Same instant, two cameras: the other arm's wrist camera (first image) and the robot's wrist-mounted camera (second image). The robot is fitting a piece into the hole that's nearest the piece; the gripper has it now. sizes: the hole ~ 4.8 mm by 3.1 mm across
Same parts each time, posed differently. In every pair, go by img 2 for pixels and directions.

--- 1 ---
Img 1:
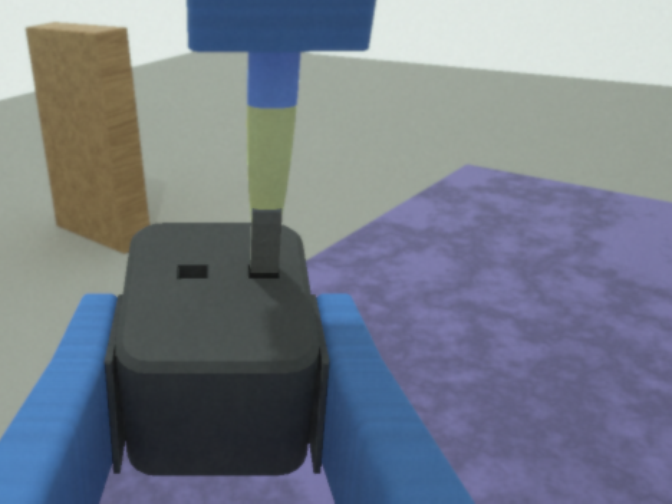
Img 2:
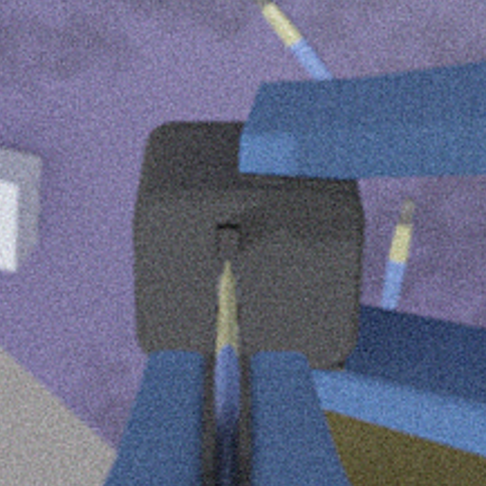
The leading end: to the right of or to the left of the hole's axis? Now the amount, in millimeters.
0.0 mm
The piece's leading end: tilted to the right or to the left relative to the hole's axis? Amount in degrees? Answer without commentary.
0°
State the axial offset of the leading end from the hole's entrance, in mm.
0.9

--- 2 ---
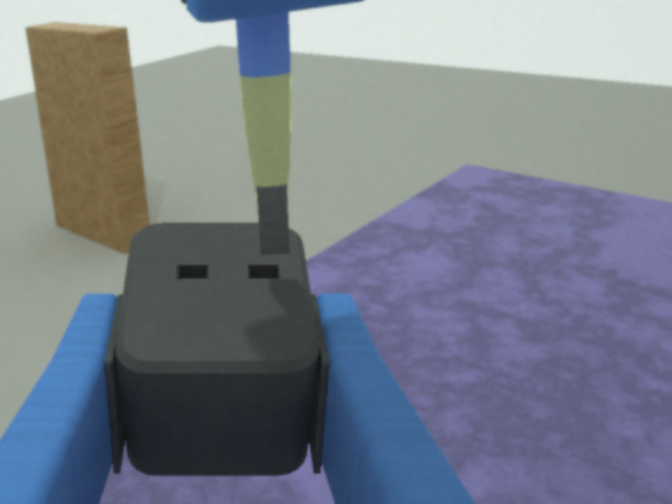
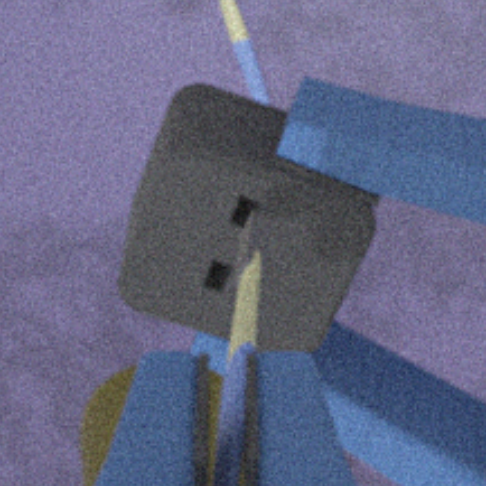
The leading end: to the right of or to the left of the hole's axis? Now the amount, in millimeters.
1.5 mm right
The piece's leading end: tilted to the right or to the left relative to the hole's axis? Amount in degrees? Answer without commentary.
5° right
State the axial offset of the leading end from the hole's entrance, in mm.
5.6
